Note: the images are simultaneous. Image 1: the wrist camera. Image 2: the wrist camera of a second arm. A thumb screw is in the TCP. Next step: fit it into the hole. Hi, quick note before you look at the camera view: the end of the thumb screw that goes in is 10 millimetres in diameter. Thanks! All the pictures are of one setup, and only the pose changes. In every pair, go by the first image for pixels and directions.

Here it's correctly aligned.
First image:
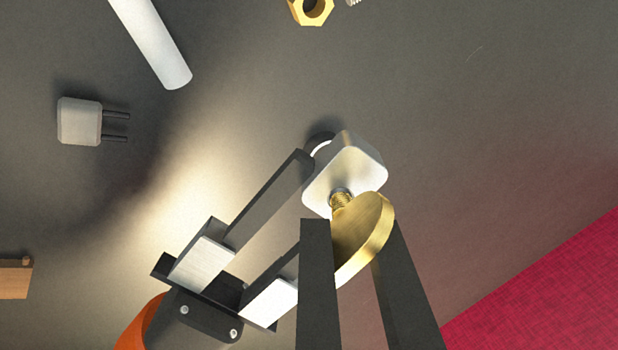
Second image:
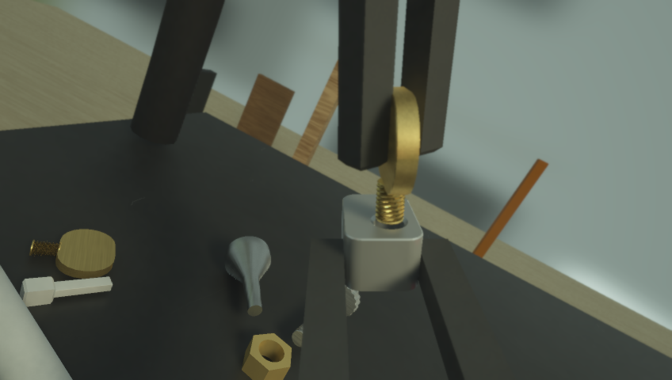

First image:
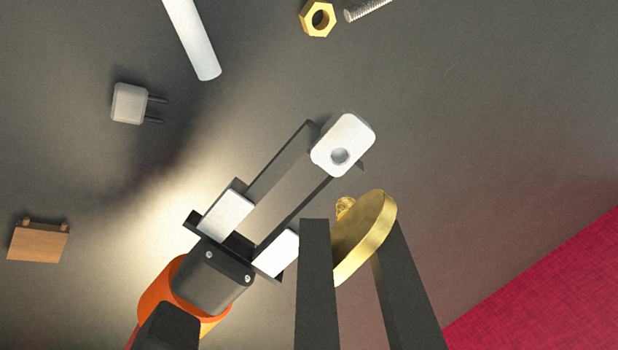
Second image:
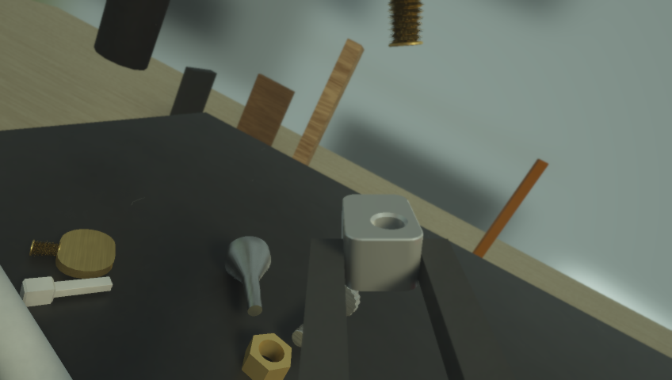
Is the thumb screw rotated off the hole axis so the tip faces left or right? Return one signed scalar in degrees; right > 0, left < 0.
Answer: 2
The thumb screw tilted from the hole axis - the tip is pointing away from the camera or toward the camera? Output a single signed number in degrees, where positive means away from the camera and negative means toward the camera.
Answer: 4
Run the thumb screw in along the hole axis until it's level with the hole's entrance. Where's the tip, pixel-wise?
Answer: [336, 161]
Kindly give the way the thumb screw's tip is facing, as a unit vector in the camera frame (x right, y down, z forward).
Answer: [0.06, -0.36, 0.93]
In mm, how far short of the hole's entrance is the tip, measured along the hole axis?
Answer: 56.7 mm

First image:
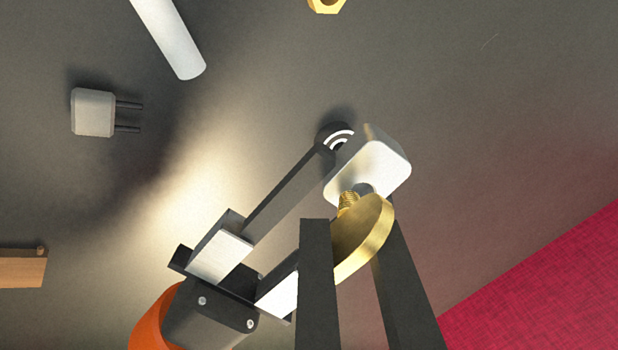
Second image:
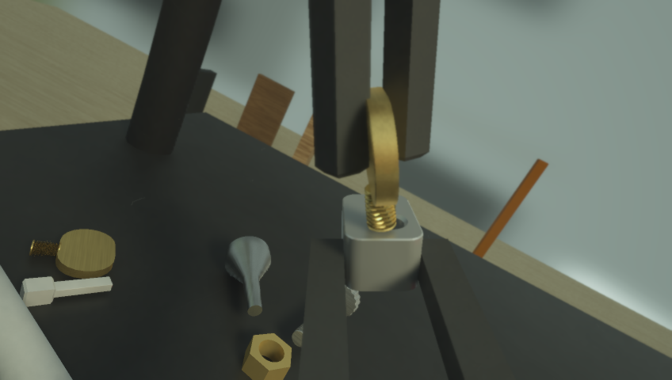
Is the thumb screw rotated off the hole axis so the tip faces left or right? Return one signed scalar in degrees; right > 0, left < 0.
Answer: 7
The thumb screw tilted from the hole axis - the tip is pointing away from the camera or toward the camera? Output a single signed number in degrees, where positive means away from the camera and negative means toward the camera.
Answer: 2
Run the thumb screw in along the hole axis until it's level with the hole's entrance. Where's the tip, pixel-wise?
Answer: [349, 197]
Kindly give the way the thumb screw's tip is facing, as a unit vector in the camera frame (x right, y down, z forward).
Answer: [0.14, -0.50, 0.86]
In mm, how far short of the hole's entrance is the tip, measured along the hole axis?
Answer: 1.2 mm
